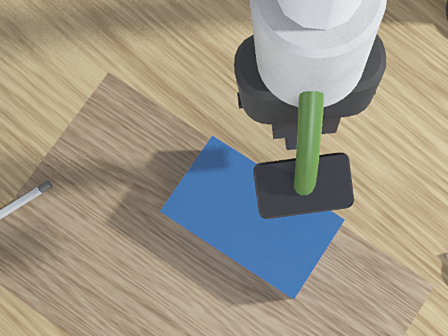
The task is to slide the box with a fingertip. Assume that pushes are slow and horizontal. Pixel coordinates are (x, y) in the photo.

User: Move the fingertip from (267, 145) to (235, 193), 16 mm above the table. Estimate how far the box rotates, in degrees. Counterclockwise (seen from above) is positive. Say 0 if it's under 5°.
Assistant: 27

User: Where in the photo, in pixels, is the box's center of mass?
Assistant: (253, 219)

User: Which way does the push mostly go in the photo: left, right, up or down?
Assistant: down
